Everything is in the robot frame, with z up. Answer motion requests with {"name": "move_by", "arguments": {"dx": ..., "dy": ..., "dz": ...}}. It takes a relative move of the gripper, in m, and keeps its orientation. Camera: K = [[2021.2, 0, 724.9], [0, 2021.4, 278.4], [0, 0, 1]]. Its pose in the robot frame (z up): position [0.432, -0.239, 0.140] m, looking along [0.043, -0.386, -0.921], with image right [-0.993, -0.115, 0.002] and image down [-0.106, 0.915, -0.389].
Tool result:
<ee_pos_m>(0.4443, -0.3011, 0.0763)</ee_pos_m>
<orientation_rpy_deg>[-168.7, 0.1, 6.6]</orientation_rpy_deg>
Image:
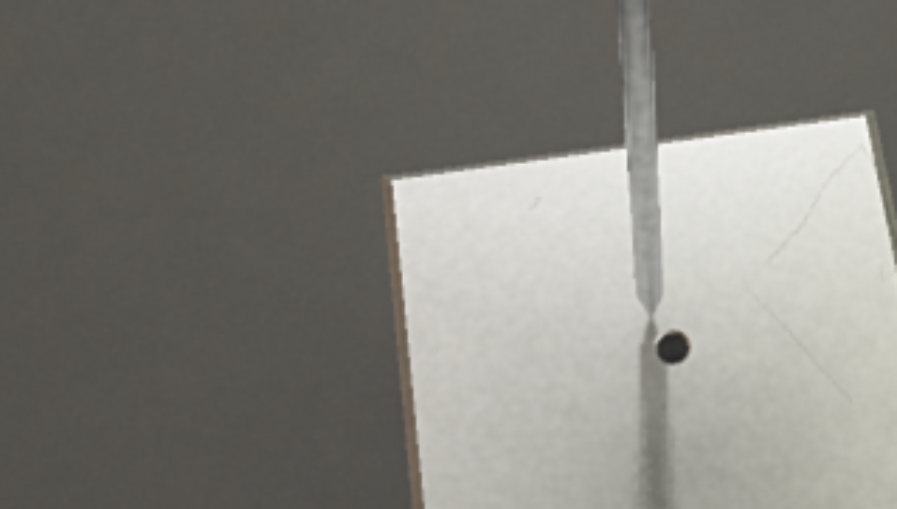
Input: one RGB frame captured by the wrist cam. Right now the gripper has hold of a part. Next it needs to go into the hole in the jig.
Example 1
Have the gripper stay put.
{"name": "move_by", "arguments": {"dx": 0.0000, "dy": 0.0000, "dz": 0.0000}}

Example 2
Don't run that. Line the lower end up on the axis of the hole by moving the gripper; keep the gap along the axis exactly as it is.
{"name": "move_by", "arguments": {"dx": -0.0017, "dy": 0.0020, "dz": 0.0000}}
